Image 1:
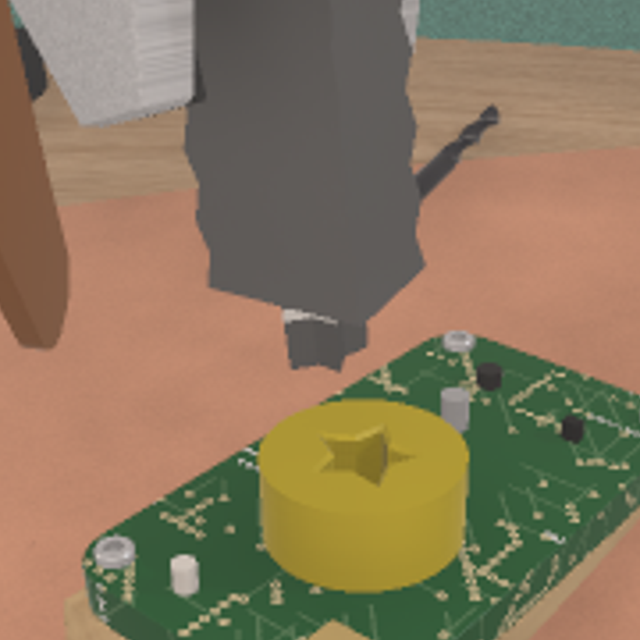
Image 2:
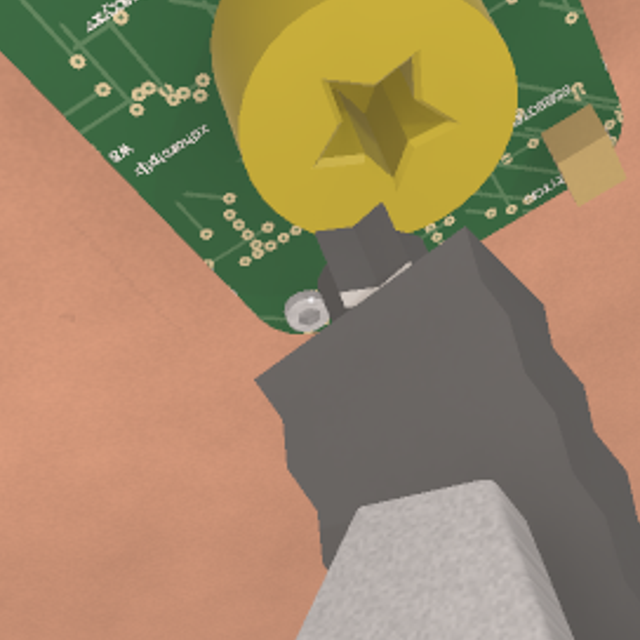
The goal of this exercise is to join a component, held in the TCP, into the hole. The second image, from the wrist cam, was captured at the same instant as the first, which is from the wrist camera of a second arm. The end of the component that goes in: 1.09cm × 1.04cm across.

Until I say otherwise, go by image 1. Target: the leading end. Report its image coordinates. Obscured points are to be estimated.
(325, 352)

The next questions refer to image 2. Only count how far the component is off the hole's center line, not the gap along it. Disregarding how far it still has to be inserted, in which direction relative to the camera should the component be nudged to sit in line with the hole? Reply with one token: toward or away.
toward

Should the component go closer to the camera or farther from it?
Closer

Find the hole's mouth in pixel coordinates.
(382, 124)

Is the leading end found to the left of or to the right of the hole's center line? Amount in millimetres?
left, 6 mm

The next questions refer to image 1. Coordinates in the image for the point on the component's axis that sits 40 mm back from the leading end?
(291, 60)

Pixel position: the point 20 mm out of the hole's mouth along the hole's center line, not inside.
(363, 317)

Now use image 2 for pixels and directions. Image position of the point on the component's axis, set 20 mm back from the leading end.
(437, 417)

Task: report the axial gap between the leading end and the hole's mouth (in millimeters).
13 mm

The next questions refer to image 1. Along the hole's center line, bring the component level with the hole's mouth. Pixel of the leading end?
(326, 436)

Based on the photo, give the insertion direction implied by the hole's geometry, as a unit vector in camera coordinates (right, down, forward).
[-0.03, 0.84, 0.55]

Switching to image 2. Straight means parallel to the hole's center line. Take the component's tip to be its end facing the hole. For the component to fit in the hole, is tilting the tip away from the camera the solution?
Yes

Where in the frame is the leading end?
(362, 246)

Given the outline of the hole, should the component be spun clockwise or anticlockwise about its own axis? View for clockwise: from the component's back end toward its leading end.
clockwise

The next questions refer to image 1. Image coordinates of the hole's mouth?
(363, 452)

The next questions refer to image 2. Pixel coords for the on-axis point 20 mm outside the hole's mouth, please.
(445, 263)

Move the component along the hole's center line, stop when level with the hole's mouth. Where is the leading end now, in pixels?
(326, 159)

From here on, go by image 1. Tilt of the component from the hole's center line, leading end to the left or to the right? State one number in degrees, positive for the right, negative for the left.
+5

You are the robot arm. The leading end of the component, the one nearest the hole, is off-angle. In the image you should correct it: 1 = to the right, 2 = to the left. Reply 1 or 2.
2
